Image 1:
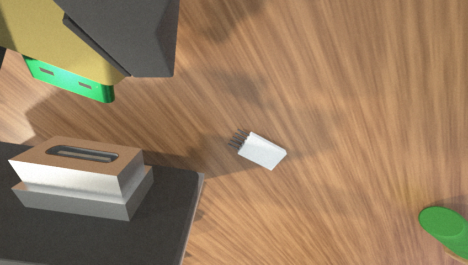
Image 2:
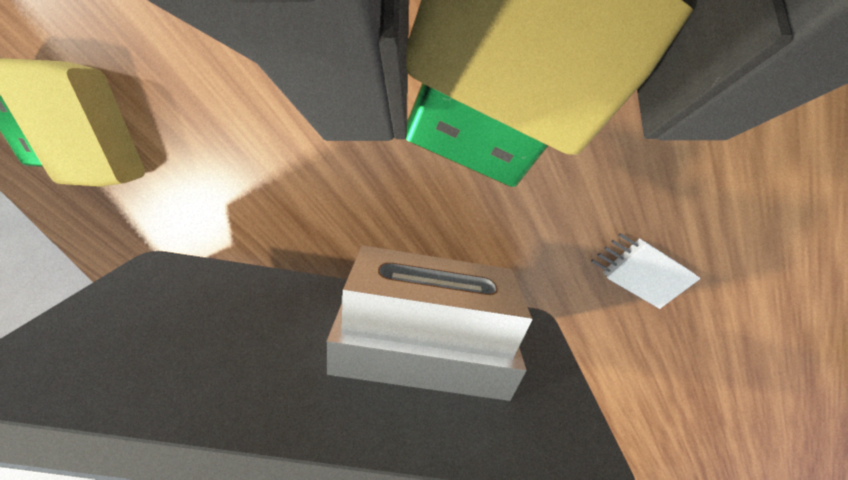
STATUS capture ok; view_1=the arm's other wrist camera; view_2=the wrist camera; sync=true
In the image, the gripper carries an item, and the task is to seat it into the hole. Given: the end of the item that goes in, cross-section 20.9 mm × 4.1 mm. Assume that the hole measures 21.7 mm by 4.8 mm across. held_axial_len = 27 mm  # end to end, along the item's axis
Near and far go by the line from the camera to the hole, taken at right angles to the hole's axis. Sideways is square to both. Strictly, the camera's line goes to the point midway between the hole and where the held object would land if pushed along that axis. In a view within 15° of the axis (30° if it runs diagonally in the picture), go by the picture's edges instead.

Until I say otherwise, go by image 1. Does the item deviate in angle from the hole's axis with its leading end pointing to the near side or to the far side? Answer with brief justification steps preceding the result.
If it were straight, the item would be seen about 74° from end-on
It's seen about 53° from end-on
Its rear end leans 74 - 53 = 21° to the near side, so its leading end points to the far side
Answer: far side
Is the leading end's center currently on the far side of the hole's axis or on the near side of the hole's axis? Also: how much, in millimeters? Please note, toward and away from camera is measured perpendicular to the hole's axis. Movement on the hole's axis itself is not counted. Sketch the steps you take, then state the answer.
Image 1: leading end at [76, 88], hole at [83, 153]
Image 2: leading end at [461, 159], hole at [438, 278]
Let g be the gap along the axis, d the offset away from image 1's camera, and s the offset to the right in image 1
s ≈ 3.6 mm
In image 1 it looks 19.2 mm out along the axis: 0.84 g + 0.54 d - 0.02 s = 19.2
In image 2 it looks -0.7 mm across the axis (right is positive): -0.81 d + 0.58 s = -0.7
Solving: g = 20.7 mm, d = 3.4 mm
Answer: 3.4 mm to the far side
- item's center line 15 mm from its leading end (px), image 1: [59, 35]
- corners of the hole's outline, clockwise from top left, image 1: [42, 152], [57, 144], [120, 154], [111, 163]
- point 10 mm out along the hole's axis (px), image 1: [73, 127]
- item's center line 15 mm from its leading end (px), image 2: [517, 63]
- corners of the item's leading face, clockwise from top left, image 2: [404, 127], [514, 177], [517, 190], [400, 139]
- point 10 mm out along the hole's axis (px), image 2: [449, 230]
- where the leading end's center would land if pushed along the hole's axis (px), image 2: [437, 263]
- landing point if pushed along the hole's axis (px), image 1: [94, 145]
